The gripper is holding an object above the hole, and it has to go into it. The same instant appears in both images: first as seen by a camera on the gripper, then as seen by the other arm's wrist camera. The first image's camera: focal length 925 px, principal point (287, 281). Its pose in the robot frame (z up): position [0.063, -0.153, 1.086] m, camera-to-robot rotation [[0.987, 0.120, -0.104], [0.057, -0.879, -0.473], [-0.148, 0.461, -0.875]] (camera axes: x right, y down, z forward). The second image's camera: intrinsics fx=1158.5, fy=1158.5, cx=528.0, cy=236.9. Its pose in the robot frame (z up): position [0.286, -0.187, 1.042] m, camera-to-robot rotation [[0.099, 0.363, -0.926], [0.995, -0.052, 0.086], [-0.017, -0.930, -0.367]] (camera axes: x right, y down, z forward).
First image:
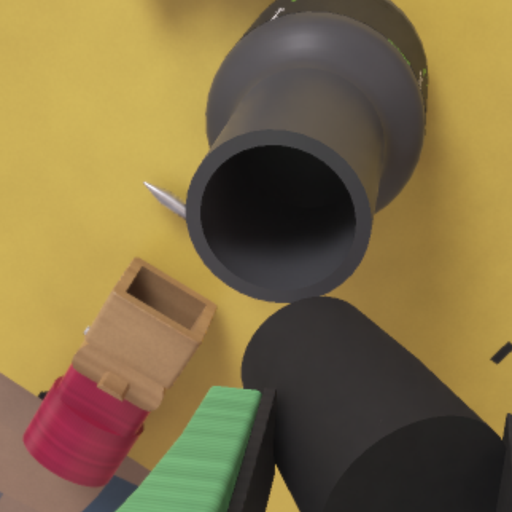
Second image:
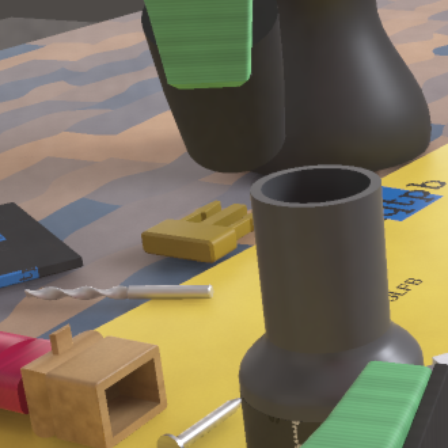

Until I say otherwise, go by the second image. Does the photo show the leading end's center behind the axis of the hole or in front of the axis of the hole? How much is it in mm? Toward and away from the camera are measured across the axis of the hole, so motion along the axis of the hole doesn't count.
in front, 5.4 mm

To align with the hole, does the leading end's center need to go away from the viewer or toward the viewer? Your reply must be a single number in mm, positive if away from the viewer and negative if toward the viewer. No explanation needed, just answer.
5.4

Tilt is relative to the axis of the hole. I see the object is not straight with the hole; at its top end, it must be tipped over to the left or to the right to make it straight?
It must be tipped to the right.

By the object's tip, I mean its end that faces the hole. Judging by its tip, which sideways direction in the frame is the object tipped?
Right

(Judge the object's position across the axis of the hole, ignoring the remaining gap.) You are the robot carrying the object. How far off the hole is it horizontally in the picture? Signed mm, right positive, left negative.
-15.5 mm

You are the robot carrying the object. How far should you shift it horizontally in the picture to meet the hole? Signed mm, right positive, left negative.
+15.5 mm

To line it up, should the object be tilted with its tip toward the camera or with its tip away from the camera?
Tilt it 30° with its tip toward the camera.
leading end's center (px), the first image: (307, 359)
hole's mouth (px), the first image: (277, 220)
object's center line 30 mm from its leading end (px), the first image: (407, 491)
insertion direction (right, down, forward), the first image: [0.15, -0.46, 0.87]
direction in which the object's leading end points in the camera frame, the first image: [-0.37, -0.44, 0.82]
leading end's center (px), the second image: (235, 136)
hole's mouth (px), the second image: (316, 184)
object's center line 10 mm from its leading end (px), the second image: (228, 101)
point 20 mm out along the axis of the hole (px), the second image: (308, 94)
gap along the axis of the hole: 13.7 mm
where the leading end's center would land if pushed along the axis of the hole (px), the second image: (242, 199)
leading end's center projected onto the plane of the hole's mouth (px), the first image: (319, 311)

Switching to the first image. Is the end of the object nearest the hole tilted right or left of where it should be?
left
